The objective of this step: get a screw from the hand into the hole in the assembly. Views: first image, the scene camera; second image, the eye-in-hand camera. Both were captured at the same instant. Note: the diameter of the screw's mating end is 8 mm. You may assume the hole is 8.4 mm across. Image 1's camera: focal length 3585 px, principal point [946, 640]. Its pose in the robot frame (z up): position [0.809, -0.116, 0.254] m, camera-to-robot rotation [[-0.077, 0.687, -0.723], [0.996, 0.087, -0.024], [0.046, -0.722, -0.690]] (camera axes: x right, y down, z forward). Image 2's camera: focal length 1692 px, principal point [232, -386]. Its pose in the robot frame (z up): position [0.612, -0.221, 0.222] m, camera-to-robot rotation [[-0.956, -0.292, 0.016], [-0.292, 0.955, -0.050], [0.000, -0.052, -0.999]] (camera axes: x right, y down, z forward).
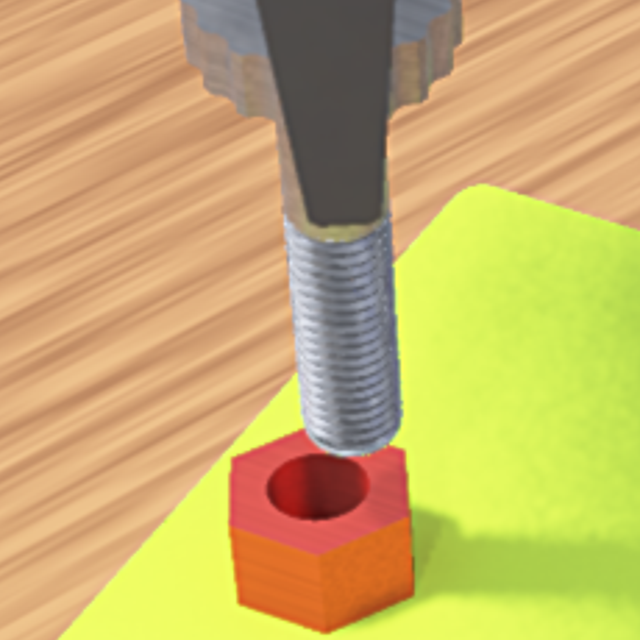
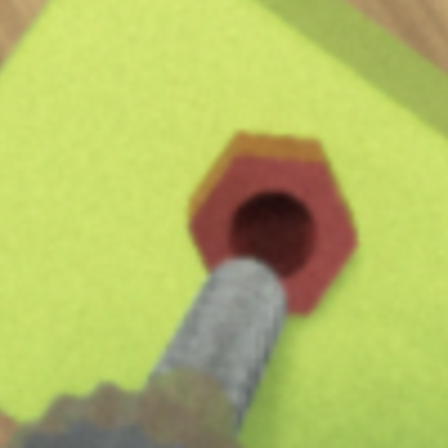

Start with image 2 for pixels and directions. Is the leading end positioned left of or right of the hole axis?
left
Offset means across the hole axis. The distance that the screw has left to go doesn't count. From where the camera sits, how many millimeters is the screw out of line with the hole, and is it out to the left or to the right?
2.9 mm, to the left
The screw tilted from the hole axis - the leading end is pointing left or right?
right
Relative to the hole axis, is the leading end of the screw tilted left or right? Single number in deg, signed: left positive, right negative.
-10
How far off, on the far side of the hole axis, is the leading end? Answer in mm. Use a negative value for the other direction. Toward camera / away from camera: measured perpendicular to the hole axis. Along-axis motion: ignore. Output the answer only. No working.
3.0
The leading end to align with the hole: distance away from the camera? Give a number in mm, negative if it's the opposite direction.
-3.0
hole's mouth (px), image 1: [318, 486]
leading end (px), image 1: [353, 420]
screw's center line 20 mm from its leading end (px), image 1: [340, 249]
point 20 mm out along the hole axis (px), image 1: [298, 291]
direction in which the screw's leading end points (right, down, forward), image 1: [-0.08, 0.59, 0.80]
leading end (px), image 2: [243, 302]
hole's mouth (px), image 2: [272, 235]
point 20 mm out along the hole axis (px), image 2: [278, 312]
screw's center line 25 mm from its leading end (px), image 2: [184, 420]
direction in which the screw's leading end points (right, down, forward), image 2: [0.18, 0.05, 0.98]
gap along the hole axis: 8.9 mm
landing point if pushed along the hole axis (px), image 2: [243, 269]
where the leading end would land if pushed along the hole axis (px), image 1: [360, 504]
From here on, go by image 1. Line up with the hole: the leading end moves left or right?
left
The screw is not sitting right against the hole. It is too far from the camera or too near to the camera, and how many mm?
Too near to the camera, by 2.7 mm.
